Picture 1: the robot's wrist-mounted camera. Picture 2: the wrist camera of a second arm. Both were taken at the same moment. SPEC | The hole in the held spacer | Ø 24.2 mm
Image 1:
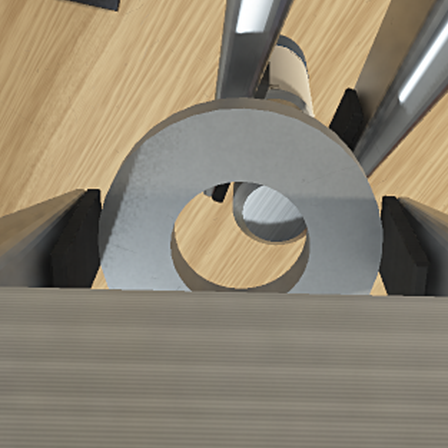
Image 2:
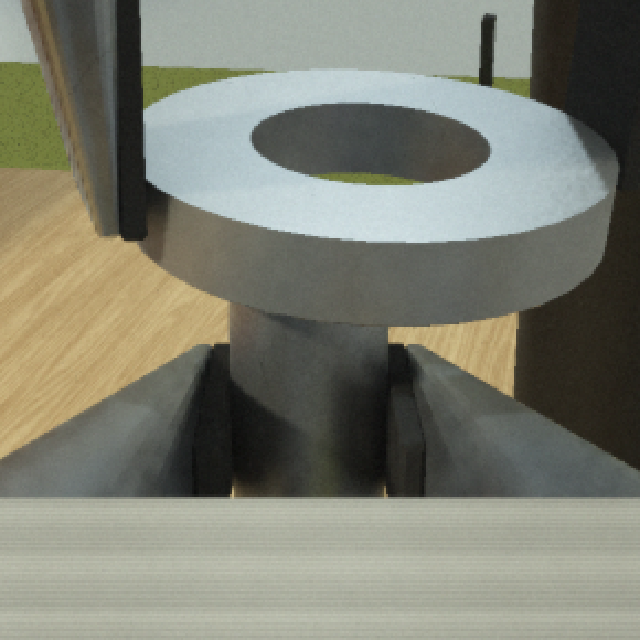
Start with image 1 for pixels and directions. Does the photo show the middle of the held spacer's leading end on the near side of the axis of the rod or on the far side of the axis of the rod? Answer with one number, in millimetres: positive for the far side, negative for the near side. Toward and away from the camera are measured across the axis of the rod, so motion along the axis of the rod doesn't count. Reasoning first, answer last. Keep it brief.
Image 1: leading end at (240, 229), rod at (277, 213)
Image 2: leading end at (365, 215), rod at (308, 261)
Let g be the gap along the axis, d the offset away from image 1's camera, and s the offset to the right in image 1
s ≈ -6.7 mm
In image 1 it looks 2.7 mm out along the axis: 0.51 g + 0.86 d + 0.04 s = 2.7
In image 2 it looks 4.7 mm out along the axis: 0.96 g + 0.27 d - 0.1 s = 4.7
Solving: g = 3.9 mm, d = 1.2 mm
So: 1.2

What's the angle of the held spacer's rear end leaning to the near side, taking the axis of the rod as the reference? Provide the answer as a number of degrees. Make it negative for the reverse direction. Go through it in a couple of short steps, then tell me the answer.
If it were straight, the held spacer would be seen about 32° from end-on
It's seen about 23° from end-on
Its rear end leans 32 - 23 = 9° to the near side, so its leading end points to the far side
So: 9

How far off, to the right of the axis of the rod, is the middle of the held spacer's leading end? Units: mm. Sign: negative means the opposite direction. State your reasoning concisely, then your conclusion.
Leading end at (240, 229), rod at (277, 213)
Gap along the axis ≈ 3.9 mm
Pushed straight on, it lands at (241, 218)
Its miss has a component of 35.9 px left
Scale that way ≈ 5.35 px/mm
Offset = 35.9 / 5.35 = 6.7 mm
So: -6.7

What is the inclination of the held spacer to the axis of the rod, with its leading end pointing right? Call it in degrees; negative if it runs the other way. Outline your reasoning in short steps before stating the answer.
Leading end at (240, 229)
10 mm back along its center line: (240, 252)
If it were straight, that would be at (239, 260)
The difference has a component of 0.7 px right
At about 5.84 px/mm, that's 0.7 / 5.84 = 0.1 mm
Its rear end leans asin(0.1 / 10) = 1° that way, so its leading end points left
So: -1
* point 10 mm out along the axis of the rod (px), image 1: (278, 242)
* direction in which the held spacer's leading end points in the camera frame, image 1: [0.01, -0.36, 0.93]
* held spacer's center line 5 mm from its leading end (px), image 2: (368, 170)
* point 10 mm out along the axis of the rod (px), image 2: (308, 164)
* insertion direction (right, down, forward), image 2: [0.00, 0.93, 0.36]
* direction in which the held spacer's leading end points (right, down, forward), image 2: [-0.04, 0.87, 0.50]
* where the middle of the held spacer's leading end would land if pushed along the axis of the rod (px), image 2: (364, 251)
